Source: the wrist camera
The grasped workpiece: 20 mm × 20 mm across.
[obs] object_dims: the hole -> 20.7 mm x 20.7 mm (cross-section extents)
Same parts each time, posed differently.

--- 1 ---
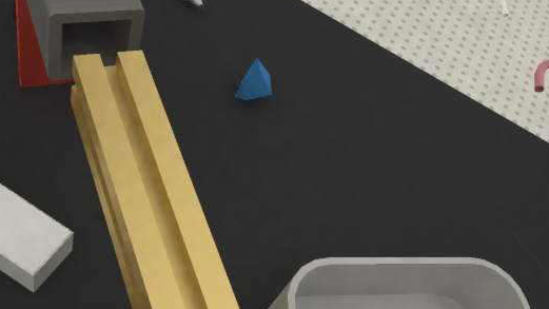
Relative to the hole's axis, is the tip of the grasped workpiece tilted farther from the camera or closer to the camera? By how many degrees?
0 degrees

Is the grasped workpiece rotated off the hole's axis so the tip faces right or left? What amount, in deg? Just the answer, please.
0 degrees

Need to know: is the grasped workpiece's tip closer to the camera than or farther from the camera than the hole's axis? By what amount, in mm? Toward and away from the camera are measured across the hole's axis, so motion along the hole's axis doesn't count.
0.2 mm farther

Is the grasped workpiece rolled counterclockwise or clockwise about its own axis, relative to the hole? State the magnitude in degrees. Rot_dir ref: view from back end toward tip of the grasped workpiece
0 degrees

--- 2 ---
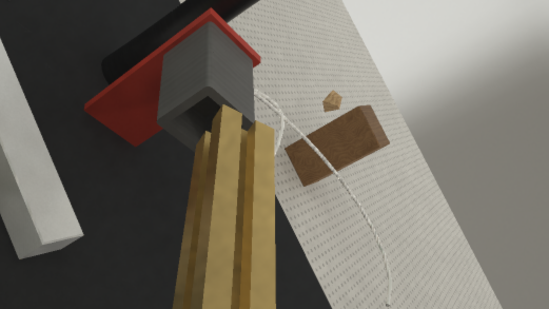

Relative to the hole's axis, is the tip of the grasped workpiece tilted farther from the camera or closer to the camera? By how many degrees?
8 degrees farther

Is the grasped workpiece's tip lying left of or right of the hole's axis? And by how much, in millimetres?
10.5 mm right

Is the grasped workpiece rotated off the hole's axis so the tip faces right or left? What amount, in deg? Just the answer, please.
3 degrees right

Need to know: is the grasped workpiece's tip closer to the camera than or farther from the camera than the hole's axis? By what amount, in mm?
14.6 mm closer

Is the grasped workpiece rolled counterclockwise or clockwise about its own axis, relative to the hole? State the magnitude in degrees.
21 degrees counterclockwise

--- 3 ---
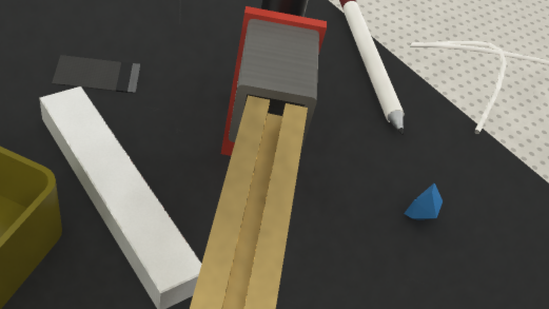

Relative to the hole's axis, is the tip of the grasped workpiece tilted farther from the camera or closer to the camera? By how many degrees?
3 degrees farther

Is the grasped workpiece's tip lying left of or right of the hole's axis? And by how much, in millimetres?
0.9 mm right

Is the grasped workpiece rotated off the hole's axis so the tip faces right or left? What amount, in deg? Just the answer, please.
4 degrees right

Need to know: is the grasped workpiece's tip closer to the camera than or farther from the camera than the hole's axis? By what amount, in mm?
9.1 mm closer

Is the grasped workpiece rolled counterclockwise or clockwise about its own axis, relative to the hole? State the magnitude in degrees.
2 degrees counterclockwise

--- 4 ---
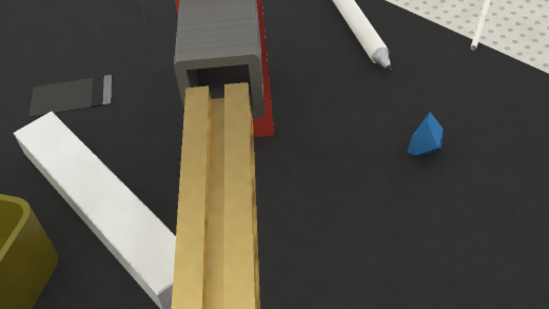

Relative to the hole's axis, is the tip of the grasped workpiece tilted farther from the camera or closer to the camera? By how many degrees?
0 degrees

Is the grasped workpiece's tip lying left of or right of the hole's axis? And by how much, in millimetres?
0.1 mm left

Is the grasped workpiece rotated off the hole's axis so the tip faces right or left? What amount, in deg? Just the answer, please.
0 degrees

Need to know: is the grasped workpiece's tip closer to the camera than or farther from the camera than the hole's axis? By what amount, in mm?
0.2 mm closer

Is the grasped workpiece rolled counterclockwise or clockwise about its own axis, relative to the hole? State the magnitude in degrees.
0 degrees

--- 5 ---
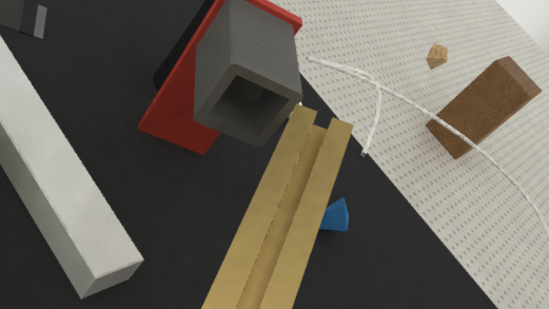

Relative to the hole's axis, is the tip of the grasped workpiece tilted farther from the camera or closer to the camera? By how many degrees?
7 degrees farther

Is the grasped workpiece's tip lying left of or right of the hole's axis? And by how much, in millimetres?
22.2 mm right

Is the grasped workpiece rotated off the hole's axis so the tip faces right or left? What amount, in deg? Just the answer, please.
20 degrees right

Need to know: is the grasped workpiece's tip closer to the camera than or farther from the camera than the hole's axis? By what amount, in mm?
8.4 mm farther

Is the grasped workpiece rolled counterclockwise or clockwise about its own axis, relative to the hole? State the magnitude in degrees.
20 degrees counterclockwise

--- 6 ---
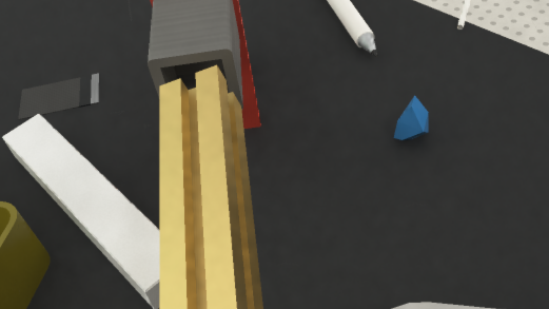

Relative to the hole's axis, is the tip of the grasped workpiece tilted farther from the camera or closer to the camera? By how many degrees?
2 degrees closer

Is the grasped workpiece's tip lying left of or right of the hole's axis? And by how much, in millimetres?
1.4 mm right

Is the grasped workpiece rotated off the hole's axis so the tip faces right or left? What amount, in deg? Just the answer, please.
2 degrees left

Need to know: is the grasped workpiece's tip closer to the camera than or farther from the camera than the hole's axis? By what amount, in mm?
5.1 mm closer

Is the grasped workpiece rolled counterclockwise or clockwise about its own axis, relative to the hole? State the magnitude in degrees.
13 degrees counterclockwise

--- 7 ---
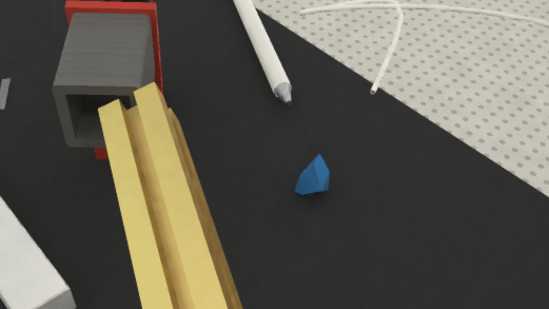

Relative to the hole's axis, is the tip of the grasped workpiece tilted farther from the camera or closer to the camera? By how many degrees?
4 degrees farther

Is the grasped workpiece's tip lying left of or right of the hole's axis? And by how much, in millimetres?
12.1 mm right

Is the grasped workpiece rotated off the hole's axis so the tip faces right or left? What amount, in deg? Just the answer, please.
15 degrees left

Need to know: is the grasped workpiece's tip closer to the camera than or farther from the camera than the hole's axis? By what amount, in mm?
7.9 mm closer

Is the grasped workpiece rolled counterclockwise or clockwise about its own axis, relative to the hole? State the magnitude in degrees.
21 degrees counterclockwise

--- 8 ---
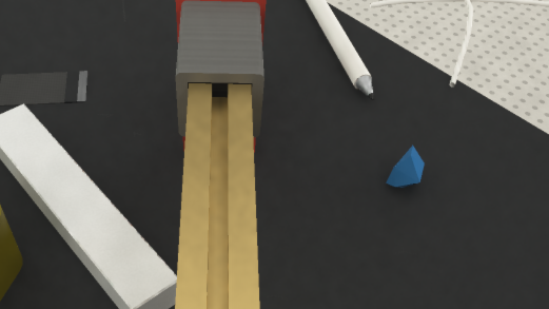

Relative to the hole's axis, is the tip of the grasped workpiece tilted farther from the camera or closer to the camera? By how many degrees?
0 degrees

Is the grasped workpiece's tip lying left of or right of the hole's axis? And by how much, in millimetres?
0.0 mm

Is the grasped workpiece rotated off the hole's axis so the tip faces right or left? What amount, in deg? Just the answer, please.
0 degrees

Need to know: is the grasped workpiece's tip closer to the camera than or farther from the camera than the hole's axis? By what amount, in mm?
0.0 mm

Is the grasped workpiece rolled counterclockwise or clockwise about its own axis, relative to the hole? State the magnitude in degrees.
0 degrees
